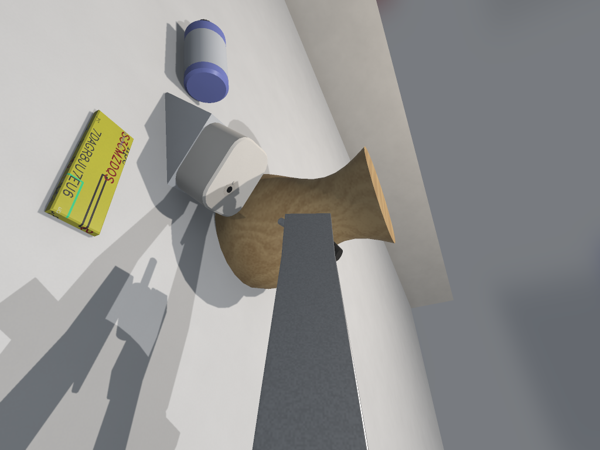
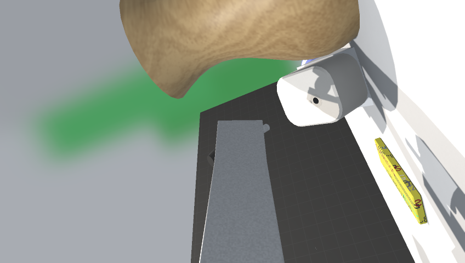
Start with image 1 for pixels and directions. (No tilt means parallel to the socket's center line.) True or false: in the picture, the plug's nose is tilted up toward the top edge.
False
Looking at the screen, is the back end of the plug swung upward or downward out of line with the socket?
upward
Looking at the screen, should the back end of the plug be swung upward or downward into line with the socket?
downward
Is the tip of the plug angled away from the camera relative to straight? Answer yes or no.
yes
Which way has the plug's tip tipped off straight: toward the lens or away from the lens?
Away from the lens, by 2°.
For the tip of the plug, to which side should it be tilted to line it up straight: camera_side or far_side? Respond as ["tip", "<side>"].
["tip", "camera_side"]
